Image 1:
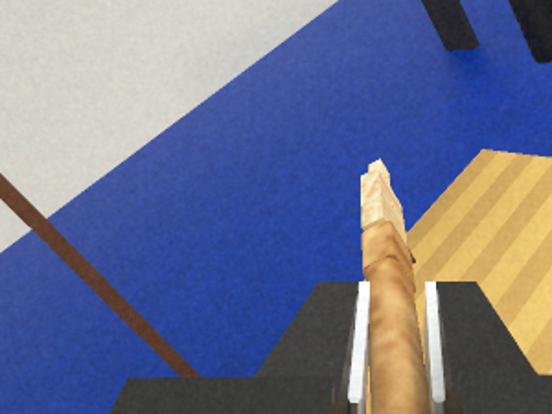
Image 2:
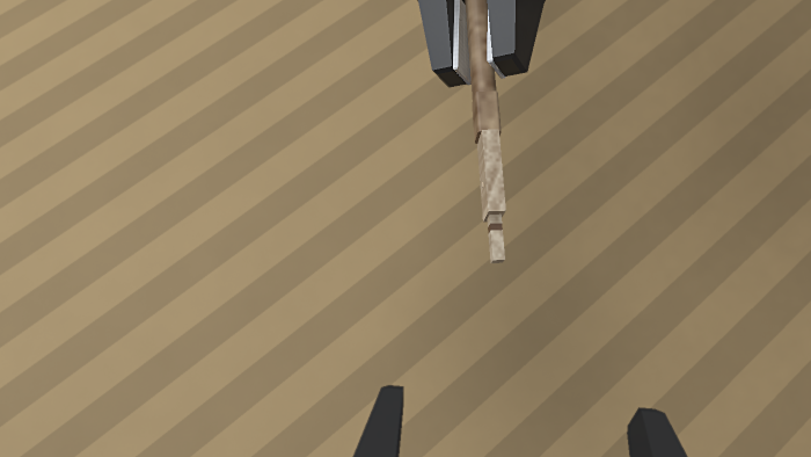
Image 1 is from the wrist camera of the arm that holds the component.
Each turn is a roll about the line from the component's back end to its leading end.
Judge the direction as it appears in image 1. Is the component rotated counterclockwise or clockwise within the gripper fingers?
Counterclockwise
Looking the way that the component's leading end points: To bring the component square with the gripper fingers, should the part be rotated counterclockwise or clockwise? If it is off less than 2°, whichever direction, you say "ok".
Clockwise
